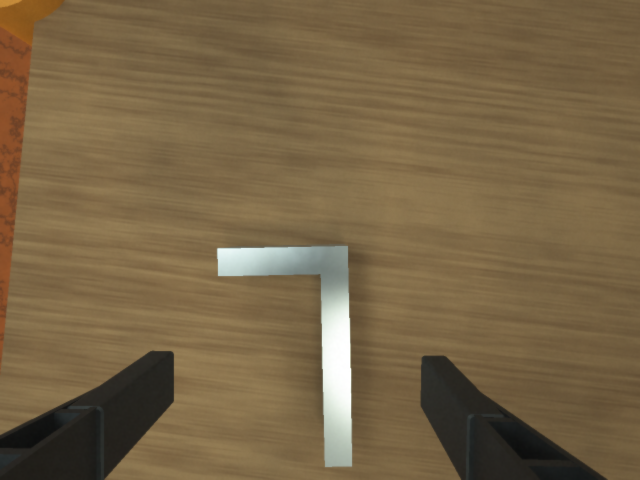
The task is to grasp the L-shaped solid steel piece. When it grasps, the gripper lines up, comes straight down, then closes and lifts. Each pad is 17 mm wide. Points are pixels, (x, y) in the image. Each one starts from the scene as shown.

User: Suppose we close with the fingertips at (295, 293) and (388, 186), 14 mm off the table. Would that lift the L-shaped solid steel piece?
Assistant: Yes

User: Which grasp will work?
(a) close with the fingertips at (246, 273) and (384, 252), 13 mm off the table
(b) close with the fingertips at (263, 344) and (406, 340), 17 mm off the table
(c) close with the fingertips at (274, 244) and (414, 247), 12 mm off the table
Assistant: (b)

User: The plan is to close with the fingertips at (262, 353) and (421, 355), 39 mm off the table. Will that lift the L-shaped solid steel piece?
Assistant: No

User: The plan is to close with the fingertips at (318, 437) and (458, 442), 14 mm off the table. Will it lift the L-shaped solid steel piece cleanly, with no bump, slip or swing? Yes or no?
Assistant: No

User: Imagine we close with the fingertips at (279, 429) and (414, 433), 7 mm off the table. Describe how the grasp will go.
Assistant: It swings in the fingers, since they grip too far from its center of mass.
